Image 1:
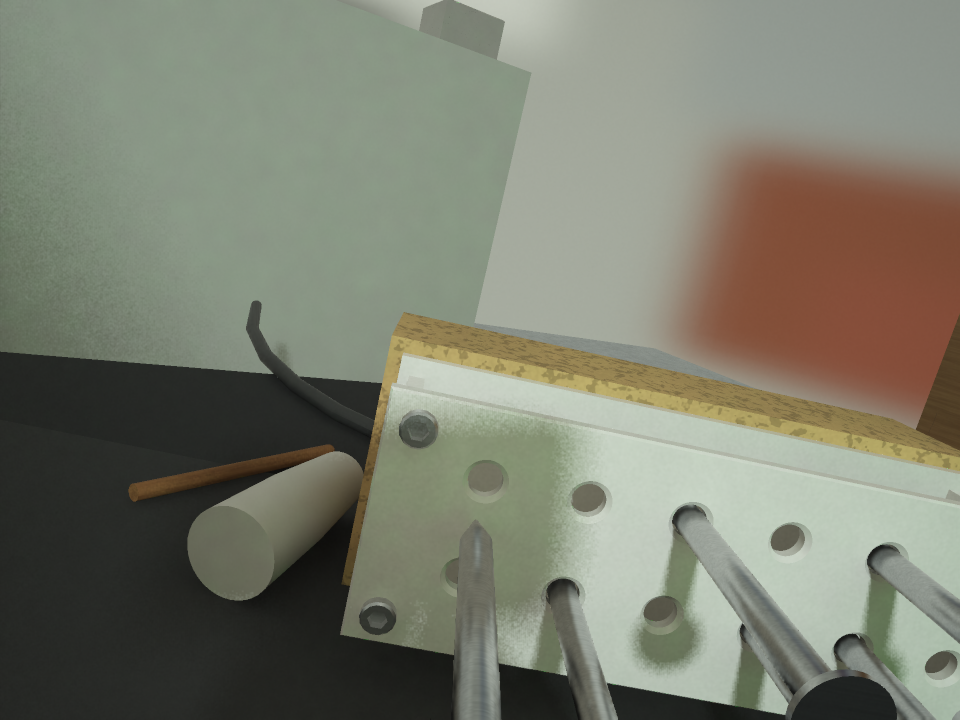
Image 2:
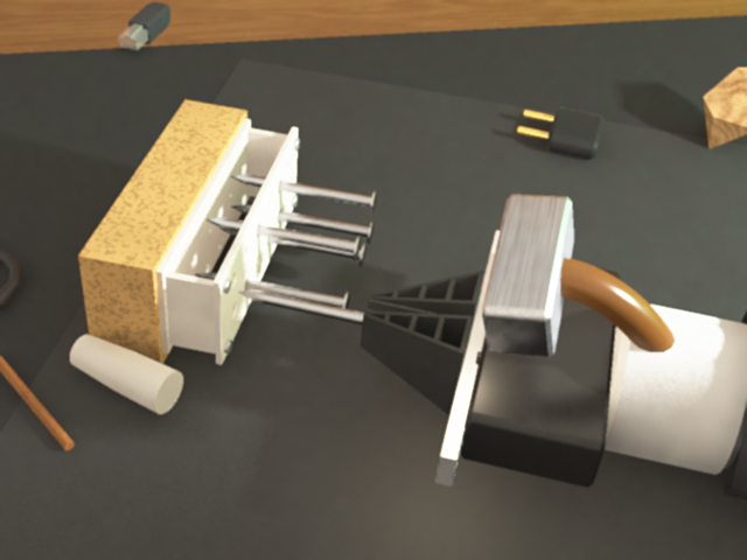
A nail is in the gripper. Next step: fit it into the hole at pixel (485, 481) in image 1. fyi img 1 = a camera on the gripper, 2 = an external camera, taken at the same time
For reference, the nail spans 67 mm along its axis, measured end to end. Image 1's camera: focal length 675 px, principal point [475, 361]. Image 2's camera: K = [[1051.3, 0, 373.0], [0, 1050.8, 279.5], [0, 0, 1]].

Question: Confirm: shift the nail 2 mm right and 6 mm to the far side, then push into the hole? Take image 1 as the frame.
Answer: No. That move goes the wrong way. Shift the nail 2 mm right and 6 mm to the near side. Then guide it straight in.
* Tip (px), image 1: [475, 521]
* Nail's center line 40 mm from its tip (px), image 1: [476, 699]
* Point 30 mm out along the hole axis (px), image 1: [497, 584]
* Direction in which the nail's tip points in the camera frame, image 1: [0.00, -0.21, 0.98]
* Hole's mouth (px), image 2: [234, 279]
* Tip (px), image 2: [238, 291]
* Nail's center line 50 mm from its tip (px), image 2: [357, 317]
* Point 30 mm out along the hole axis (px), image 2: [306, 293]
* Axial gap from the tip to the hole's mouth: 2 mm
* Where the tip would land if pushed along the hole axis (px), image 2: [234, 291]
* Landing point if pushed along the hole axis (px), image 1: [475, 517]
